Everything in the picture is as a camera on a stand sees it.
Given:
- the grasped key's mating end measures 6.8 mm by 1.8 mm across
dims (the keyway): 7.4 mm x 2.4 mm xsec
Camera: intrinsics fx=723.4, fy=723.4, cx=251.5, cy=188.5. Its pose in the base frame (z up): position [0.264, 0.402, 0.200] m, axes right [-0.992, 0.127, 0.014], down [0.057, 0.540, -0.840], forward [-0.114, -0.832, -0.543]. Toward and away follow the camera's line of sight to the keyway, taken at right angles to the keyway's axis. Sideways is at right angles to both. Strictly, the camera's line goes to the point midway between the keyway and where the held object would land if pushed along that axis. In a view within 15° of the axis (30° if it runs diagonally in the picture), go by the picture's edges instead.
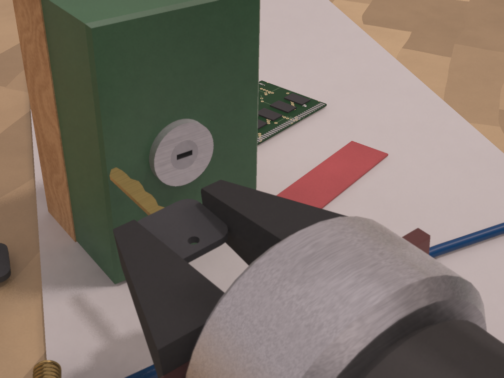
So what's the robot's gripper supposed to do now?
Swing the grasped key's back end 2.4° toward the camera, pivoting on its leading end. Turn it 5.3° clockwise, as seen from its back end. Shift the grasped key 0.0219 m up in the image and 0.0228 m away from the camera. Then slide it straight in.
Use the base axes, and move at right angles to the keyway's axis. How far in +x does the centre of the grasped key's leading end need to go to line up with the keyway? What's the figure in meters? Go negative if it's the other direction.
-0.0273
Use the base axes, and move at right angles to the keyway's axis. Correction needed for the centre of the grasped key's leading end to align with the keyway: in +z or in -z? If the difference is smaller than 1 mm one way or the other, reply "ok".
-z
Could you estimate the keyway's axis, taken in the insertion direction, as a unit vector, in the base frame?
[0.49, -0.87, 0.00]
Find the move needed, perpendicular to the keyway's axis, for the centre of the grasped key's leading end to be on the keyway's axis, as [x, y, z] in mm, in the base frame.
[-27.3, -15.3, -4.4]
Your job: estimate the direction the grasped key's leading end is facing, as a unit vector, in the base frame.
[0.51, -0.86, 0.04]
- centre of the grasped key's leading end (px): (114, 170)
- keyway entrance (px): (184, 154)
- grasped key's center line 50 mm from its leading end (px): (188, 239)
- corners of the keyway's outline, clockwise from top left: (176, 155), (192, 149), (192, 154), (176, 160)
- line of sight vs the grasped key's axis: 41.1°
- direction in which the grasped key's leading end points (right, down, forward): [-0.61, -0.47, 0.64]
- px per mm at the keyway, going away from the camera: 1.9
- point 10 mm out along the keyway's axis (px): (198, 165)
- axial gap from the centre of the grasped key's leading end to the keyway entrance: 0.0011 m
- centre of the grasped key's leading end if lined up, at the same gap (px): (185, 156)
